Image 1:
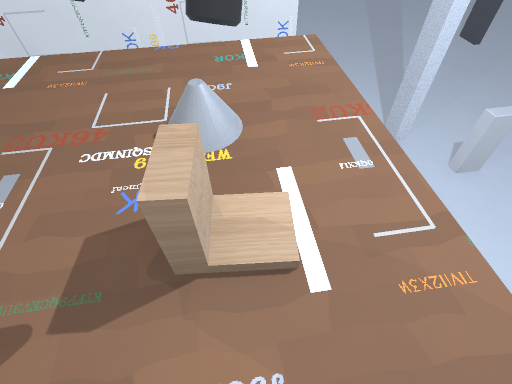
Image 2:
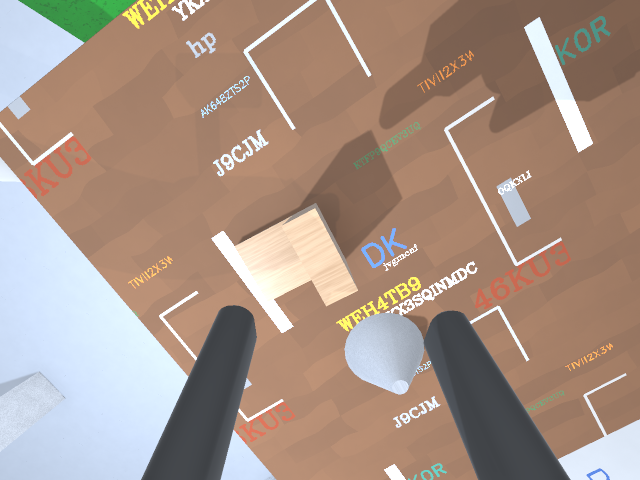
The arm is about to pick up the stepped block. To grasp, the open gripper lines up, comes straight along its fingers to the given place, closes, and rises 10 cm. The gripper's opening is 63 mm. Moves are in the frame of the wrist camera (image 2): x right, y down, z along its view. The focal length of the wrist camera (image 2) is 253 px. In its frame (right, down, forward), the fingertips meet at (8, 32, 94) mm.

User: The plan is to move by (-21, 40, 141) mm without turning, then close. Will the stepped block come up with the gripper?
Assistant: No.

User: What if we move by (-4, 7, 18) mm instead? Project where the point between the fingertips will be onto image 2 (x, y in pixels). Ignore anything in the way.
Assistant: (329, 329)

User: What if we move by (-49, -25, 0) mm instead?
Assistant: (210, 258)

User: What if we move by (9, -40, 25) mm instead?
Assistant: (356, 222)

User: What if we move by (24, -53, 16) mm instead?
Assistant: (393, 191)

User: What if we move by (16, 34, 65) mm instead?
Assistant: (357, 345)

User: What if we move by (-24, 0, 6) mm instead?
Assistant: (280, 321)

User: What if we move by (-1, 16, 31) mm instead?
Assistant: (333, 337)

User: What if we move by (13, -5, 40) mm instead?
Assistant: (359, 291)
